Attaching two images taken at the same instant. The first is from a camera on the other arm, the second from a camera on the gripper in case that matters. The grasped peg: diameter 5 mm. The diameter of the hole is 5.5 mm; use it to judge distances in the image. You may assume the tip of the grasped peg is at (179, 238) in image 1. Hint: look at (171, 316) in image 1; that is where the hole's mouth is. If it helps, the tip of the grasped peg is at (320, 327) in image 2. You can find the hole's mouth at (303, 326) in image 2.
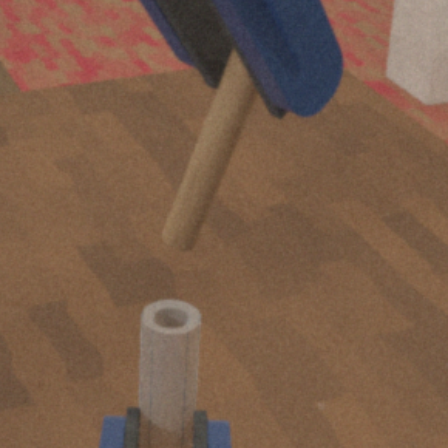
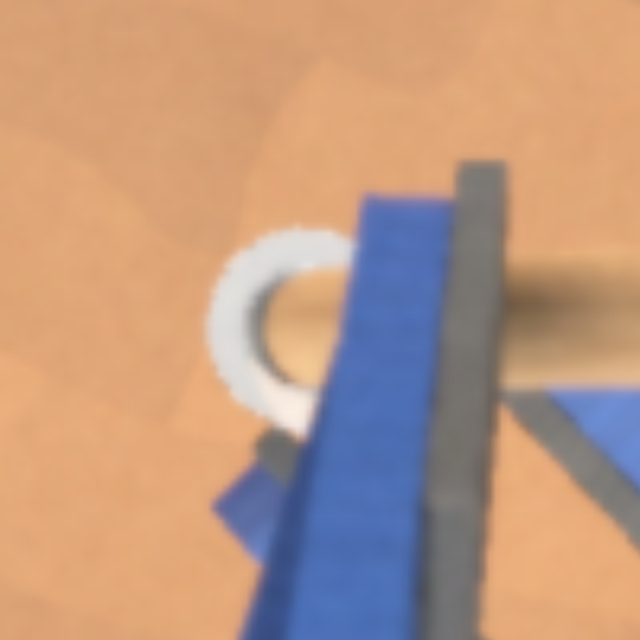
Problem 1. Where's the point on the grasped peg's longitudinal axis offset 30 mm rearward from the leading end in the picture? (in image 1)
(241, 82)
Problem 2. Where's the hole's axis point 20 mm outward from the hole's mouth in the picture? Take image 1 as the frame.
(176, 200)
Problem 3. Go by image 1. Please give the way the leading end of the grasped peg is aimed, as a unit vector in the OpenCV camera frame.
[-0.26, 0.68, 0.69]
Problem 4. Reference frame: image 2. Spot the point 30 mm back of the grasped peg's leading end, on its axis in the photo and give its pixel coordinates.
(558, 319)
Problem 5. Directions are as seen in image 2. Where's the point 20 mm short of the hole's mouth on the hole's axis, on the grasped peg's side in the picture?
(274, 302)
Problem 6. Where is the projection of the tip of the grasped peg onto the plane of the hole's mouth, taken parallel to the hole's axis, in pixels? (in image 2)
(339, 343)
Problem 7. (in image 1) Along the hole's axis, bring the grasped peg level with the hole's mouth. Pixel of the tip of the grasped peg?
(175, 323)
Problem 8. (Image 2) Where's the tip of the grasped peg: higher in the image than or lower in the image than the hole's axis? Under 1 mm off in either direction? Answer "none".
none
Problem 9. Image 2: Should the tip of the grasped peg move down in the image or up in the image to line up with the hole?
up
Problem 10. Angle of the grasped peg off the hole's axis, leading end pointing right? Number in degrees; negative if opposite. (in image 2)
-21
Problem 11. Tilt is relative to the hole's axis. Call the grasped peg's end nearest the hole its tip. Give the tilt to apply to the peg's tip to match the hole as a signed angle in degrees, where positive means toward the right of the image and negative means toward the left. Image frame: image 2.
+21°
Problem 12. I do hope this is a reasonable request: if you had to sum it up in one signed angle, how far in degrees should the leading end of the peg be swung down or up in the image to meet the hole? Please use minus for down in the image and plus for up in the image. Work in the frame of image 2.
-2°
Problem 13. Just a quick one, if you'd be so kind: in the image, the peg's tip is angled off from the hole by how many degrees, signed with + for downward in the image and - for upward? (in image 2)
-2°
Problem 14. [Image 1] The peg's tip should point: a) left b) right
b
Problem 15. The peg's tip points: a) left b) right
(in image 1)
a
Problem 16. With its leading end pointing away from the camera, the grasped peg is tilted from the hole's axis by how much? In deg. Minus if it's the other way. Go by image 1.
16
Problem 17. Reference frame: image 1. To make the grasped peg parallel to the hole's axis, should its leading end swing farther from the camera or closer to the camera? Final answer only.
closer
